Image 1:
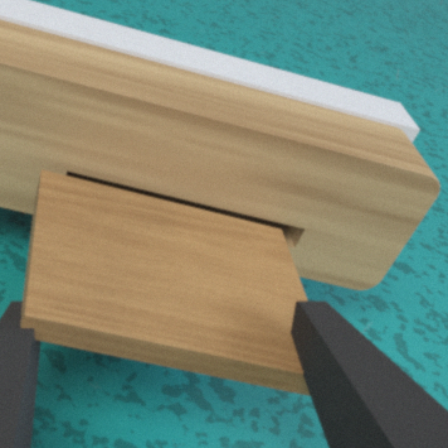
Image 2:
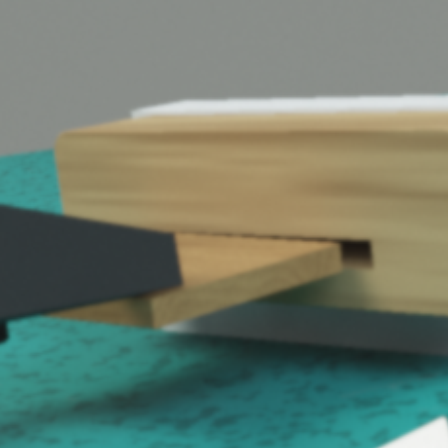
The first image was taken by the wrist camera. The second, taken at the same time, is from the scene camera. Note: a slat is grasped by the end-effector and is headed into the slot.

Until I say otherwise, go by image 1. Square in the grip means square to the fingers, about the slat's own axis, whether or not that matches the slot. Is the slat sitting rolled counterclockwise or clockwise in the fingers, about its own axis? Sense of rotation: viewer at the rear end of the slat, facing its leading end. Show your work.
Across its leading end, its midline runs from (38, 179) to (276, 238)
Square in the fingers, that would run from (35, 209) to (287, 209)
So it's rolled about 16° clockwise
Answer: Clockwise

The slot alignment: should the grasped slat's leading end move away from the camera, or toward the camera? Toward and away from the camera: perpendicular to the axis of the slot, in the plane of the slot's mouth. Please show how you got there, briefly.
Image 1: leading end at (161, 209), slot at (184, 210)
Image 2: leading end at (231, 249), slot at (262, 249)
Let g be the gap along the axis, d the offset away from image 1's camera, and s the offset to the right in image 1
s ≈ -5.7 mm
In image 1 it looks -1.2 mm out along the axis: 0.54 g + 0.84 d + 0.03 s = -1.2
In image 2 it looks 6.4 mm out along the axis: 0.73 g - 0.14 d - 0.67 s = 6.4
Solving: g = 2.9 mm, d = -3.1 mm
Answer: Away

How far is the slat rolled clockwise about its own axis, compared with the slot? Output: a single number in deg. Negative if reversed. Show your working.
Across its leading end, its midline runs from (38, 179) to (276, 238)
Matched to the slot, that would run from (38, 181) to (277, 235)
So it's rolled about 1° clockwise
Answer: 1

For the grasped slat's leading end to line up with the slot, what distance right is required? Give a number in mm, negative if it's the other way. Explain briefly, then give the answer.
Leading end at (161, 209), slot at (184, 210)
Gap along the axis ≈ 2.9 mm
Pushed straight in, it lands at (161, 203)
Its miss has a component of 23.0 px left
Scale that way ≈ 4.0 px/mm
Offset = 23.0 / 4.0 = 5.8 mm
Answer: 5.8

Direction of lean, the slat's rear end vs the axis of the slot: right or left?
Right

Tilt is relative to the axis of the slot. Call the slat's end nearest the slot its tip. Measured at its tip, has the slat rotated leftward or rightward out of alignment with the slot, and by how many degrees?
Leftward, 2°
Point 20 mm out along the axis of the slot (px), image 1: (191, 257)
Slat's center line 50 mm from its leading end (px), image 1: (180, 351)
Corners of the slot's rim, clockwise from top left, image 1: (66, 170), (305, 229), (294, 248), (61, 192)
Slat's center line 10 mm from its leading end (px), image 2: (197, 258)
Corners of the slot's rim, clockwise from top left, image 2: (160, 231), (371, 239), (374, 270), (164, 258)
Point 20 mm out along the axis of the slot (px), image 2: (193, 269)
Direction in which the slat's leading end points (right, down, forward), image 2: [0.59, -0.24, 0.77]
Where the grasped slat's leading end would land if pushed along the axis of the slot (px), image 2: (240, 246)

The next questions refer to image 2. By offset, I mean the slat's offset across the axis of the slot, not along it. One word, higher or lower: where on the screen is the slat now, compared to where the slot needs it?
higher

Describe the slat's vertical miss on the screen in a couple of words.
Too far up
